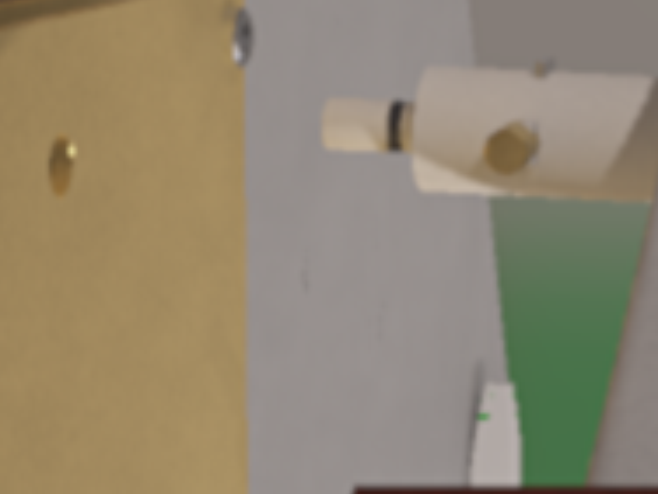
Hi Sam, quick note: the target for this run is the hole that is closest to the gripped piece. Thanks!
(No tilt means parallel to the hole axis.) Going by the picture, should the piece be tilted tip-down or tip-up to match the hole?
tip-down
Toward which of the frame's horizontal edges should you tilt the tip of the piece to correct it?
Toward the bottom edge
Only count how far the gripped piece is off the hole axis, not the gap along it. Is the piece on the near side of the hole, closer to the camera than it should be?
No
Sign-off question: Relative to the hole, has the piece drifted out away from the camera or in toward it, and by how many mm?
Out away from the camera, 11 mm
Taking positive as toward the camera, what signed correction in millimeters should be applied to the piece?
+11 mm
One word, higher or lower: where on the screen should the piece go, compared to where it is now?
lower
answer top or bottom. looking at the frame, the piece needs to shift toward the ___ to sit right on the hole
bottom
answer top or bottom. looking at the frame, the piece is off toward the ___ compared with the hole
top
